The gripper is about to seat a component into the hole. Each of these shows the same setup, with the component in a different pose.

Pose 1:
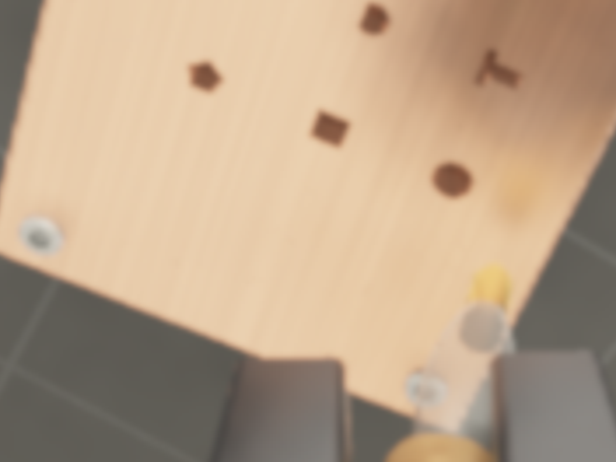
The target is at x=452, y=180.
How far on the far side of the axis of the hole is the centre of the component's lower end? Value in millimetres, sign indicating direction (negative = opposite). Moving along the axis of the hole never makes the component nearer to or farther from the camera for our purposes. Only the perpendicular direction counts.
5.8
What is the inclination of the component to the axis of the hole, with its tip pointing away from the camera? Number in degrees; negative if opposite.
1
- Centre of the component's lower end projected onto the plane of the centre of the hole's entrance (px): x=502, y=243
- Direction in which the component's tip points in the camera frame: [0.15, -0.66, 0.73]

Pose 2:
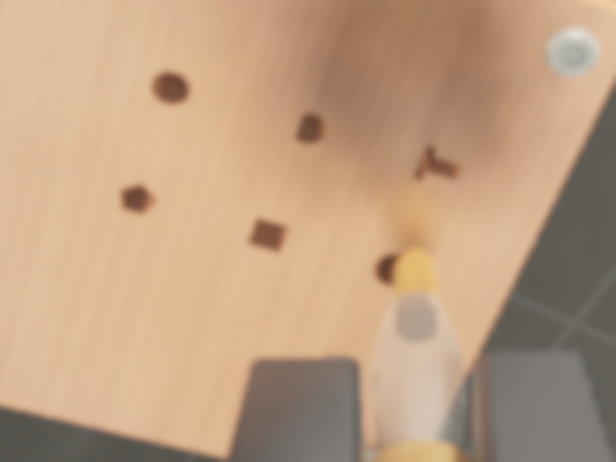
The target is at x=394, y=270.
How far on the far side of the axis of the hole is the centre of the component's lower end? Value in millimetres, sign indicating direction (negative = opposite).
-1.9
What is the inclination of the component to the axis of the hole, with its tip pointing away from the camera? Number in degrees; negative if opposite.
0
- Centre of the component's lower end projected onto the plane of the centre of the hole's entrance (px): x=414, y=255
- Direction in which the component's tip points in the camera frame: [-0.04, -0.72, 0.70]

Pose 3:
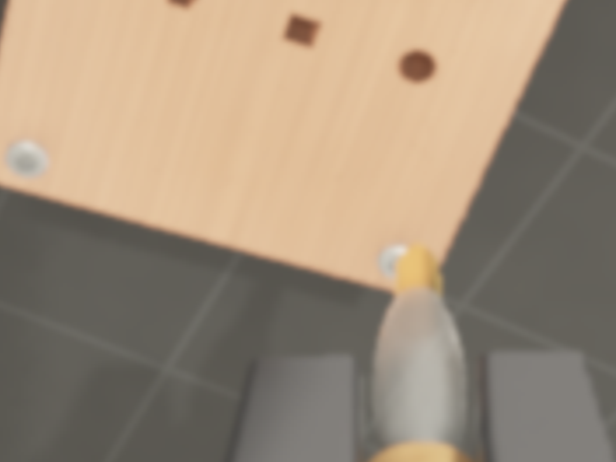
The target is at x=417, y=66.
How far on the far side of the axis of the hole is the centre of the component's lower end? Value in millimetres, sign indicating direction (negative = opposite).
2.6
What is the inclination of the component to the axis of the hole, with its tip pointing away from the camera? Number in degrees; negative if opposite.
0
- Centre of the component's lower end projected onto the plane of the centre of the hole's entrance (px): x=414, y=86
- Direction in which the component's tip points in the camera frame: [-0.03, -0.73, 0.68]

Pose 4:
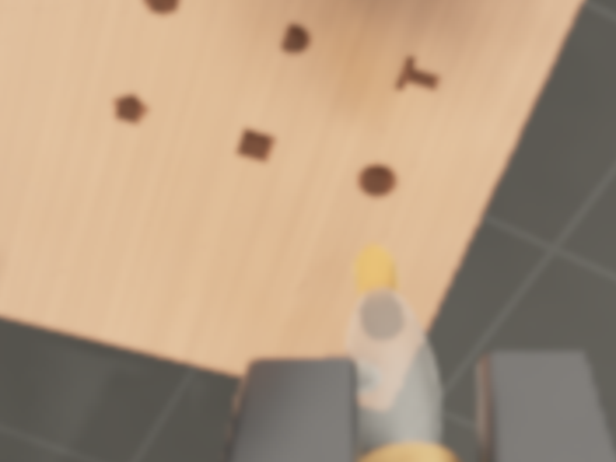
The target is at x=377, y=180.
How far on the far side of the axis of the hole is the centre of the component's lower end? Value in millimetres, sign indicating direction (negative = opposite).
-1.0
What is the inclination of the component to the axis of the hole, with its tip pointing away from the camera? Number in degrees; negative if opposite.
-2
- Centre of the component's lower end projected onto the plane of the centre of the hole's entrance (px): x=372, y=173
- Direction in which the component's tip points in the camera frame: [-0.13, -0.73, 0.67]

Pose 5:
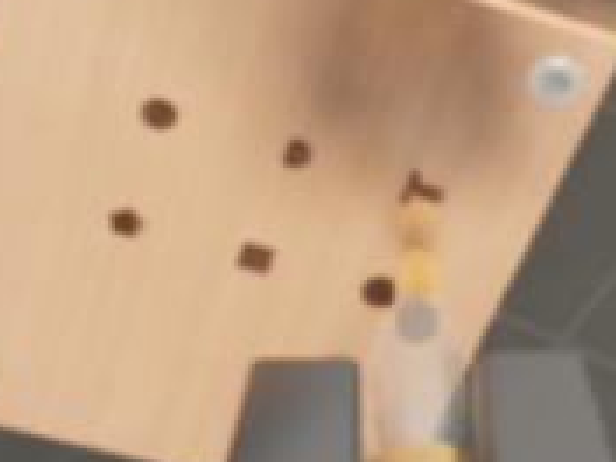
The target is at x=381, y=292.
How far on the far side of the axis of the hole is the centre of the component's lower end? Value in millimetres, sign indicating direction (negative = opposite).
-5.0
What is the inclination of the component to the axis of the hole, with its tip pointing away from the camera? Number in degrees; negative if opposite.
0
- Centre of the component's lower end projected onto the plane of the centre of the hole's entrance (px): x=416, y=253
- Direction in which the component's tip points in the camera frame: [-0.04, -0.72, 0.70]

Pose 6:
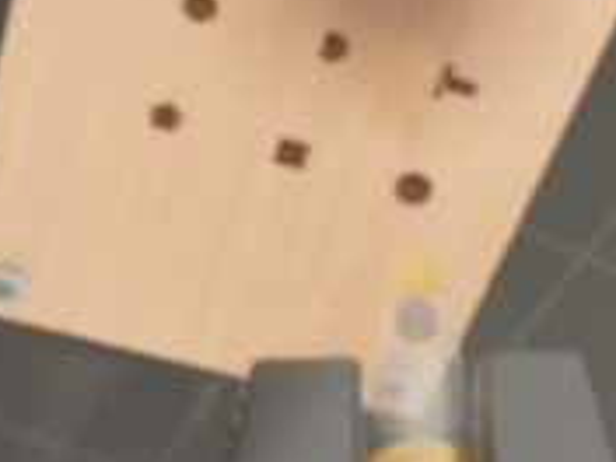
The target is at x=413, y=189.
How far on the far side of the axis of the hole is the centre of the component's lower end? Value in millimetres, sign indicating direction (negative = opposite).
0.0
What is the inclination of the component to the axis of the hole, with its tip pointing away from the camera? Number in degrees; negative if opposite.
0
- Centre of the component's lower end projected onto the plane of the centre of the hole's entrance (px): x=413, y=189
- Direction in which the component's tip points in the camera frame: [-0.04, -0.72, 0.70]

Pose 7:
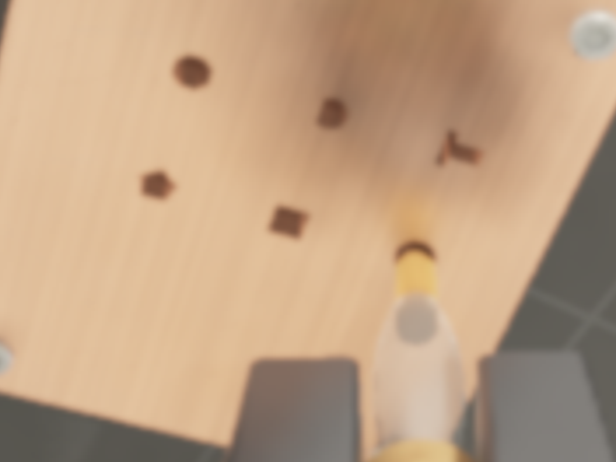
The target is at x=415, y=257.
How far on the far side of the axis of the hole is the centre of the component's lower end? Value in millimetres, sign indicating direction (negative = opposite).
0.0
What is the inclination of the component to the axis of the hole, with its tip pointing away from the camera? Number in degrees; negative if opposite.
0
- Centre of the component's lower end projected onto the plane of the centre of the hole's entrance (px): x=415, y=258
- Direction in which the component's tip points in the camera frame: [-0.04, -0.71, 0.70]

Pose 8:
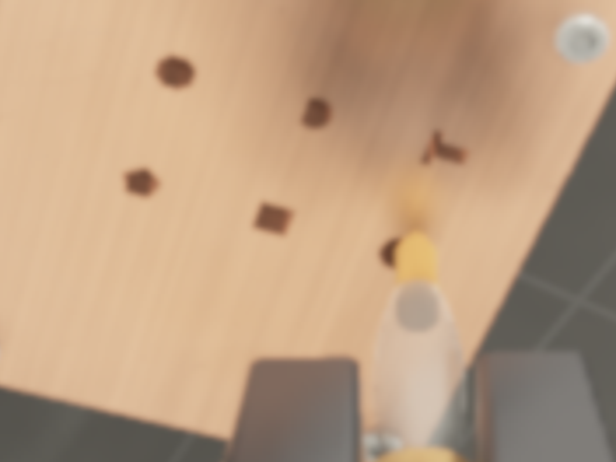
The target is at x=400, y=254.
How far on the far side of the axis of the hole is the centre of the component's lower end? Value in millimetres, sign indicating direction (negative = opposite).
-2.0
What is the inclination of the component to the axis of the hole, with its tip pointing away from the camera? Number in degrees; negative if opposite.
-3
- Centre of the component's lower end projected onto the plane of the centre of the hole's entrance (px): x=416, y=238
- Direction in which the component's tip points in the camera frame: [-0.04, -0.77, 0.64]
